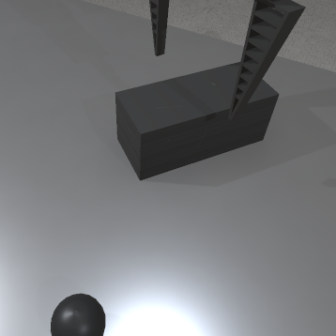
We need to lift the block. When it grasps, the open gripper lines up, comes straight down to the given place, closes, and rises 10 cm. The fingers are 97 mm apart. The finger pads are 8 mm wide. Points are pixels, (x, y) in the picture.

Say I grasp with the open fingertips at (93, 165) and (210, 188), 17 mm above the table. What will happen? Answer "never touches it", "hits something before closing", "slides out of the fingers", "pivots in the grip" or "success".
never touches it
